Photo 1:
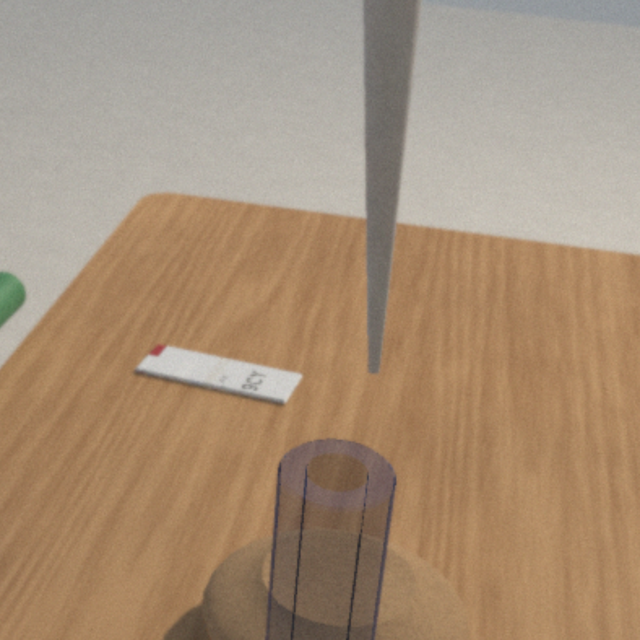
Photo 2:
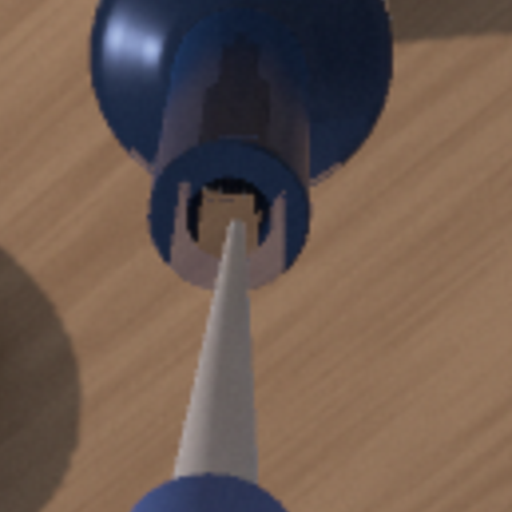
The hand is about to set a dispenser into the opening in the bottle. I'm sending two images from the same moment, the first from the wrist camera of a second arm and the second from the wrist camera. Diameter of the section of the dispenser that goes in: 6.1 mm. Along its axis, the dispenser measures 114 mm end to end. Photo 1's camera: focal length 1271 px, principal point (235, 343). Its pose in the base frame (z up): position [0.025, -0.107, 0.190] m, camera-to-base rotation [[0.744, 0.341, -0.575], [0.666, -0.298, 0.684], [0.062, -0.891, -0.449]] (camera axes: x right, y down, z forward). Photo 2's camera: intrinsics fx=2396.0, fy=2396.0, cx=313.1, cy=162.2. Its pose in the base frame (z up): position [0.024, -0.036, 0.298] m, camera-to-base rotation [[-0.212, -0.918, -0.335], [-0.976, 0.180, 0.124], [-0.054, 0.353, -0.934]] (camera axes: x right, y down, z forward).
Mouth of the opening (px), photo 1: (337, 471)
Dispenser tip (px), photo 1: (373, 371)
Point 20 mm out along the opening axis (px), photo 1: (353, 322)
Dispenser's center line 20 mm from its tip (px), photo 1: (382, 190)
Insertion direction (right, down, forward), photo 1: [-0.04, 0.85, 0.52]
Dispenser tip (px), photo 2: (237, 226)
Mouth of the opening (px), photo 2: (229, 218)
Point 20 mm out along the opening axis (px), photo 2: (222, 303)
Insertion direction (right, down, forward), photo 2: [-0.01, -0.30, 0.95]
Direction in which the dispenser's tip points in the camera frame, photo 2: [0.01, -0.39, 0.92]
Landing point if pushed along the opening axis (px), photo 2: (241, 160)
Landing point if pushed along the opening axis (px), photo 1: (358, 498)
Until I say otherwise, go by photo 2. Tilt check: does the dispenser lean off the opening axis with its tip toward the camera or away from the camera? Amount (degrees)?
6° toward
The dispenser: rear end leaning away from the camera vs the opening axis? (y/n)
Yes
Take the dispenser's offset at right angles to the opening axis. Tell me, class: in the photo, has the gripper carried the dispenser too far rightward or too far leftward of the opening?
It has carried it too far rightward.
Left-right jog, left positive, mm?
0.7 mm
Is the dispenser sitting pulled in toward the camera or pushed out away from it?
Pulled in toward the camera, 5.2 mm.
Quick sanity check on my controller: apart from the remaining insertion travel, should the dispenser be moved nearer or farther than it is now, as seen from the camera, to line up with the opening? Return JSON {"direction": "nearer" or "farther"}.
{"direction": "farther"}
